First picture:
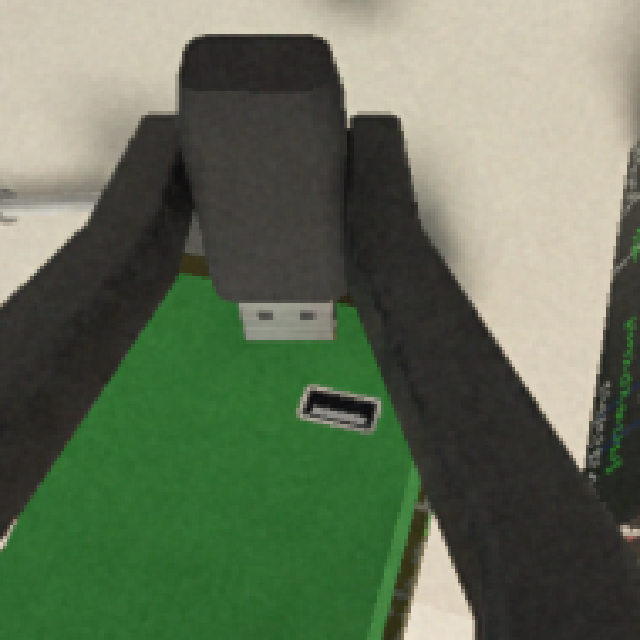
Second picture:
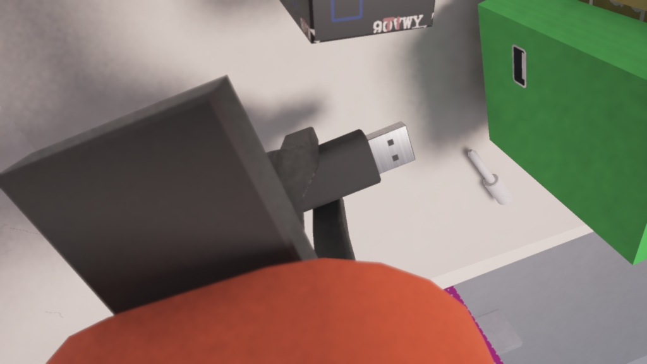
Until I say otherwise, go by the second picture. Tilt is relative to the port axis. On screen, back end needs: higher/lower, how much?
Lower, 4°

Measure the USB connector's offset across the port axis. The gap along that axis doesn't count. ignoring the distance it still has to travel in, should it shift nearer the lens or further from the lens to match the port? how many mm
further from the lens, 8 mm

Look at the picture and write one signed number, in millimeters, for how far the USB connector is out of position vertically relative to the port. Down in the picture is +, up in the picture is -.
+6 mm

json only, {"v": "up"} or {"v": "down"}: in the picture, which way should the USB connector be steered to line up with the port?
{"v": "up"}
